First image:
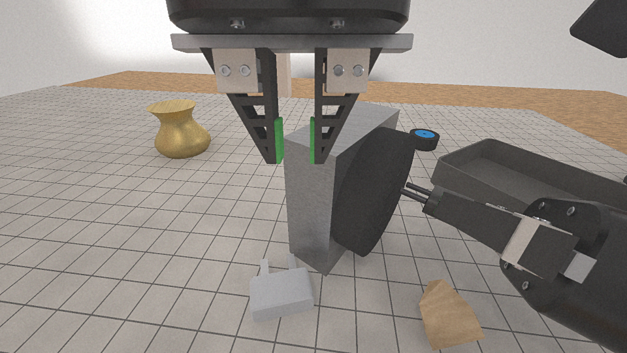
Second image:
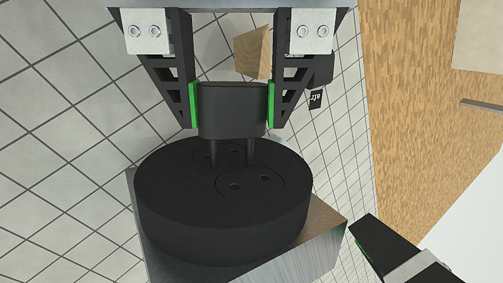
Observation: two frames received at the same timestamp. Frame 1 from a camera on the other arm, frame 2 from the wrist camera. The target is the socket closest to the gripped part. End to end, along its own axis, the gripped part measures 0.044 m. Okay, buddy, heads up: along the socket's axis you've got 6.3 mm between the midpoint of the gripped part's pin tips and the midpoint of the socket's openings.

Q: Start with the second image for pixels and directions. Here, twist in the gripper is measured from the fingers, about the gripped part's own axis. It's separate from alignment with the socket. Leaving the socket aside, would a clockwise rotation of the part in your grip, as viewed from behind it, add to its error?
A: No
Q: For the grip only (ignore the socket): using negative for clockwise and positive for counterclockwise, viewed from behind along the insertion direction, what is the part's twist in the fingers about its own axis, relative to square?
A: 15.8°
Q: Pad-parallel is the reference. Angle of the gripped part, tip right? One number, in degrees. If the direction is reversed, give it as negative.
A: -3.0
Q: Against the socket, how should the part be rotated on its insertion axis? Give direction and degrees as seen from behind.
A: Anticlockwise 15.8°
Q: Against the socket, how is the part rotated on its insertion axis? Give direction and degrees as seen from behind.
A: Clockwise 15.8°
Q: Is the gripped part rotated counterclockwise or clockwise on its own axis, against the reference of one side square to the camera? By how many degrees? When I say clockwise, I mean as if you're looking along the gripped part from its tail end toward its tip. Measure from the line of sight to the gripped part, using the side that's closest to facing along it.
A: Counterclockwise, 12.0°
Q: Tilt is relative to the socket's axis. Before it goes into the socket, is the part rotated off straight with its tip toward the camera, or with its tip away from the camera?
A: It's rotated with its tip toward the camera.
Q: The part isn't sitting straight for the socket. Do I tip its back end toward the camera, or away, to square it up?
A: Toward
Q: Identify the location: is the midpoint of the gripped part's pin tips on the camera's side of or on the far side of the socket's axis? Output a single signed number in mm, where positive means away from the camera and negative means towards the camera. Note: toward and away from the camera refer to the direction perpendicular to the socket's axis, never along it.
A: 4.7
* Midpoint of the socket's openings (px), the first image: [394, 177]
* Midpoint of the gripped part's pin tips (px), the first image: [403, 186]
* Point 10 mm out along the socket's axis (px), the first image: [408, 182]
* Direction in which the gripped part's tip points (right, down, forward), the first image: [-0.79, -0.39, 0.48]
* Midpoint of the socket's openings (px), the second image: [250, 181]
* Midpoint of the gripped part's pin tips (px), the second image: [231, 166]
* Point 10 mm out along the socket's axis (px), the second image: [251, 165]
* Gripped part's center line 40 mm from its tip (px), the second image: [233, 92]
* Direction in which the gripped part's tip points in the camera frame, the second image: [-0.05, 0.93, 0.37]
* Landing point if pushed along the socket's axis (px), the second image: [231, 176]
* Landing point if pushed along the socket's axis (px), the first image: [395, 183]
